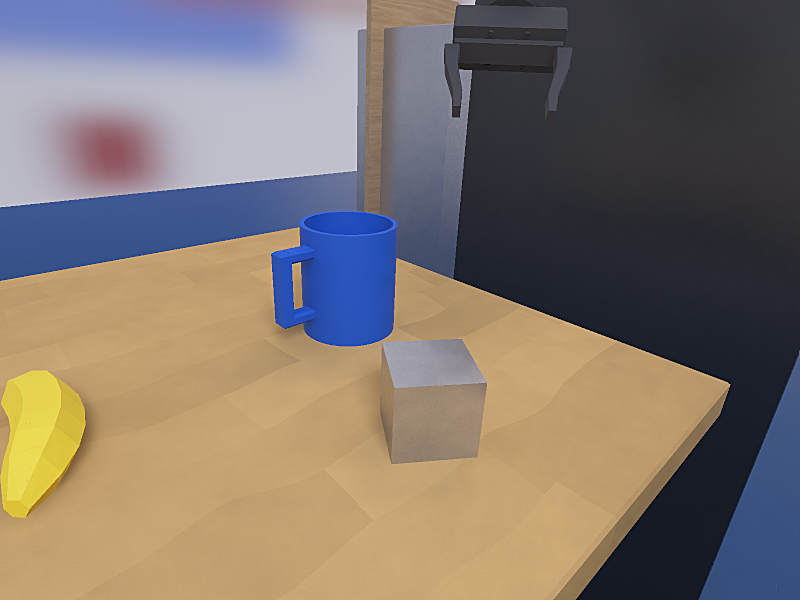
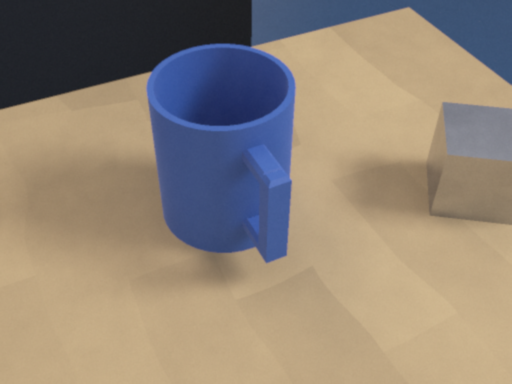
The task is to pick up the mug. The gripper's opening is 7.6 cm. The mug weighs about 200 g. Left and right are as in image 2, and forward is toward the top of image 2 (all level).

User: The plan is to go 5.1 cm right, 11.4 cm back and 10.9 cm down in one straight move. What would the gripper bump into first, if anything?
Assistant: The mug
